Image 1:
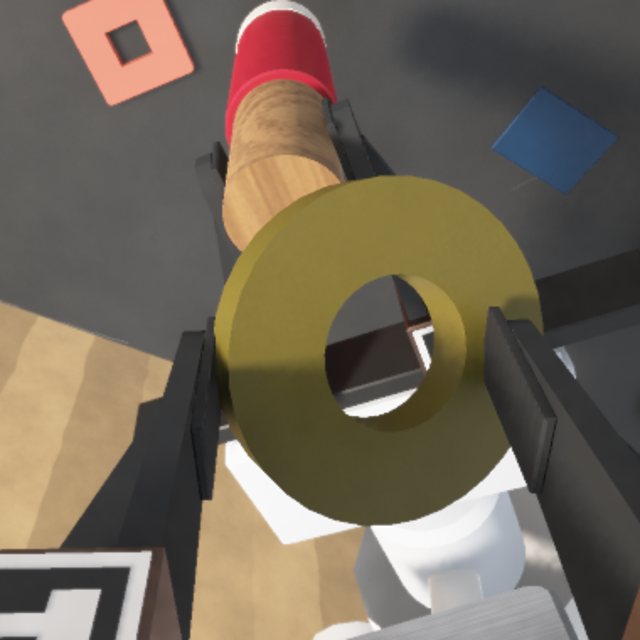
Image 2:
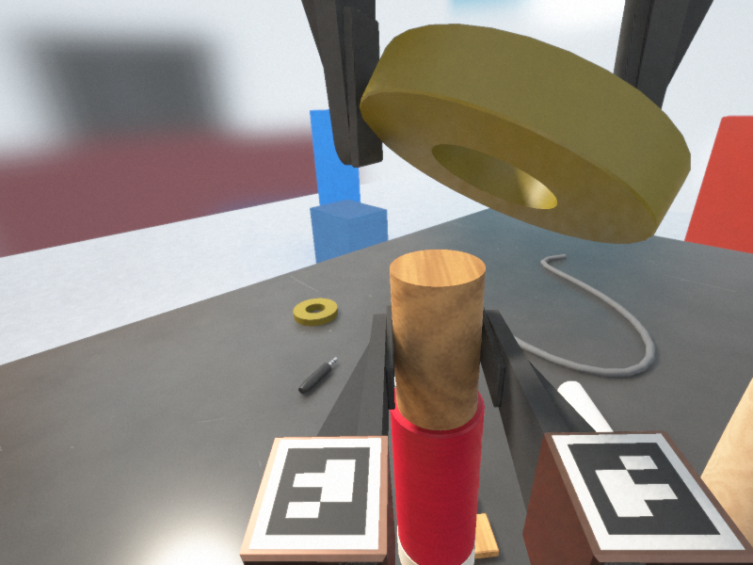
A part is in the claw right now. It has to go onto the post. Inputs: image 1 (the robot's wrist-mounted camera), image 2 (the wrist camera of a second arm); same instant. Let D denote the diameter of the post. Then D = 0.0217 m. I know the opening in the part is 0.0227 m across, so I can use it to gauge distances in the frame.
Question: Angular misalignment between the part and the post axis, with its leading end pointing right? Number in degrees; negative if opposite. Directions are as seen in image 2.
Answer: -26
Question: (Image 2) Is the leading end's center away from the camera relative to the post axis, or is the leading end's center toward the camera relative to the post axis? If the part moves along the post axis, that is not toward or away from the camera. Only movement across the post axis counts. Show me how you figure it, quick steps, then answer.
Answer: Image 2: leading end at (491, 178), post at (436, 266)
Image 1: leading end at (369, 344), post at (285, 213)
Let g be the gap along the axis, d the offset away from image 2's camera, and s the offset to the right in image 2
s ≈ 10.0 mm
In image 2 it looks 14.8 mm out along the axis: 0.92 g + 0.39 d - 0.02 s = 14.8
In image 1 it looks 20.4 mm out along the axis: 0.47 g - 0.87 d - 0.17 s = 20.4
Solving: g = 22.0 mm, d = -13.5 mm
Answer: Toward
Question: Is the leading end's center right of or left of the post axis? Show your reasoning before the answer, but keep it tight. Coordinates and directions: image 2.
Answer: Leading end at (491, 178), post at (436, 266)
Gap along the axis ≈ 22.0 mm
Pushed straight on, it lands at (484, 294)
Its miss has a component of 48.2 px right
Scale that way ≈ 4.82 px/mm
Offset = 48.2 / 4.82 = 10.0 mm
Answer: Right
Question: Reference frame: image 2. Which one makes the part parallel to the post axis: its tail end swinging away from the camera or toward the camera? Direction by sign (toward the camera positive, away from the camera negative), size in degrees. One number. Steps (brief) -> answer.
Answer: If it were straight, the part would be seen about 79° from end-on
It's seen about 104° from end-on
Its tail end leans 104 - 79 = 25° away from the camera, so its leading end points toward the camera
Answer: 25
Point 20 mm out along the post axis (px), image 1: (287, 277)
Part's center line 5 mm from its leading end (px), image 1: (385, 349)
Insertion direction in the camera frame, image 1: [0.02, -0.56, 0.83]
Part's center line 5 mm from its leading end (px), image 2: (505, 151)
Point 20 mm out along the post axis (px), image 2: (437, 177)
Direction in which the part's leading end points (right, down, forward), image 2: [-0.44, 0.89, 0.11]
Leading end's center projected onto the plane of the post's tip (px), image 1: (355, 267)
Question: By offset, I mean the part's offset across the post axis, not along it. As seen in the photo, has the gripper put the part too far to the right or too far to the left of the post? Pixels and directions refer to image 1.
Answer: It has put it too far to the right.
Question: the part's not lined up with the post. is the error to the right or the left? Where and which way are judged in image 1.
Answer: to the right
